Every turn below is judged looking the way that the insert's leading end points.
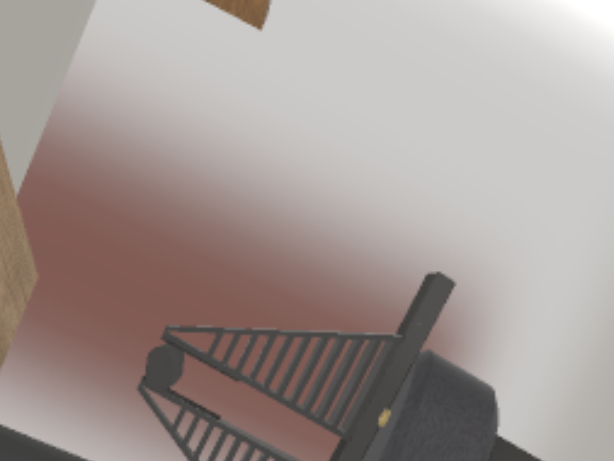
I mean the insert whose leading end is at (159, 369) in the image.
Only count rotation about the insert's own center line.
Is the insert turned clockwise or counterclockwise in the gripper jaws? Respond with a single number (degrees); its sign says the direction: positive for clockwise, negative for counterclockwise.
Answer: 19
